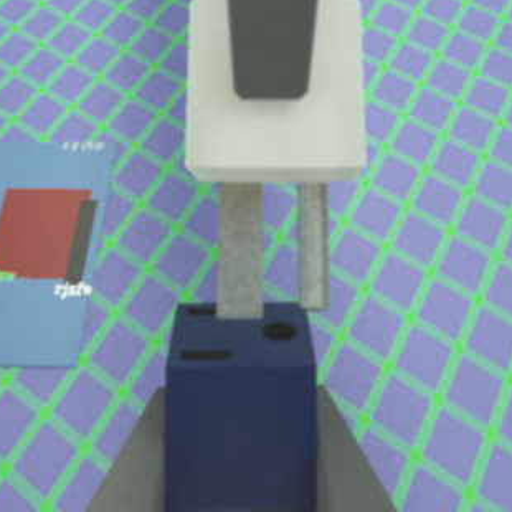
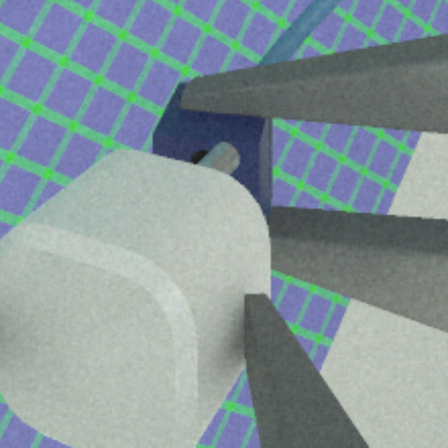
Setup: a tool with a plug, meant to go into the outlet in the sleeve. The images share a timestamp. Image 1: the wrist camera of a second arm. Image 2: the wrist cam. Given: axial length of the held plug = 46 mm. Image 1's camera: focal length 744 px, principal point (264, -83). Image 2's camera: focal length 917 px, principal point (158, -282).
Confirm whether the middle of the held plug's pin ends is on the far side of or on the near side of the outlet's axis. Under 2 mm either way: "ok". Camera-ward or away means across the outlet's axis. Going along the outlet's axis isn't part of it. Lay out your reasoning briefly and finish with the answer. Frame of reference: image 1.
Image 1: tip at (274, 308), outlet at (241, 331)
Image 2: tip at (227, 190), outlet at (205, 200)
Let g be the gap along the axis, d the offset away from image 1's camera, and s the offset to the right in image 1
s ≈ 5.0 mm
In image 1 it looks 2.9 mm out along the axis: 0.89 g + 0.45 d - 0.01 s = 2.9
In image 2 it looks 3.0 mm across the axis (right is positive): -0.96 d - 0.28 s = 3.0
Solving: g = 5.6 mm, d = -4.6 mm
Final answer: Near side
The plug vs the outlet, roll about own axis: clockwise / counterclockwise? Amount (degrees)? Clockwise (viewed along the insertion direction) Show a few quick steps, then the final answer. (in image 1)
Across its tip, its midline runs from (219, 309) to (330, 308)
Matched to the outlet, that would run from (219, 309) to (330, 308)
So it's rolled about 0°
Final answer: 0 degrees
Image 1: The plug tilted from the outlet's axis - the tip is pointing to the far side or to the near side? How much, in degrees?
15 degrees to the near side
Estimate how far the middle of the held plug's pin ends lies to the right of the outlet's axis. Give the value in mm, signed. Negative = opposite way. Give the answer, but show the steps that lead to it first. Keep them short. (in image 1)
Tip at (274, 308), outlet at (241, 331)
Gap along the axis ≈ 5.6 mm
Pushed straight in, it lands at (274, 348)
Its miss has a component of 33.5 px right
Scale that way ≈ 6.68 px/mm
Offset = 33.5 / 6.68 = 5.0 mm
Final answer: 5.0
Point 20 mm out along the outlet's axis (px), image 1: (241, 199)
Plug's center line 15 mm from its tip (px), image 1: (274, 199)
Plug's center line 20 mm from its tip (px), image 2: (173, 249)
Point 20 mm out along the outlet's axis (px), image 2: (183, 265)
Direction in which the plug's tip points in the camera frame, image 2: [0.46, 0.02, 0.89]
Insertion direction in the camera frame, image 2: [0.21, 0.02, 0.98]
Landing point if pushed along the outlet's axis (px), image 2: (231, 174)
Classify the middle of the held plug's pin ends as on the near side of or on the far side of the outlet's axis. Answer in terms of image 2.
Near side
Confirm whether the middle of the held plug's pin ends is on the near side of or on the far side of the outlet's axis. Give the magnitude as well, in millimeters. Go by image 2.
6.1 mm to the near side
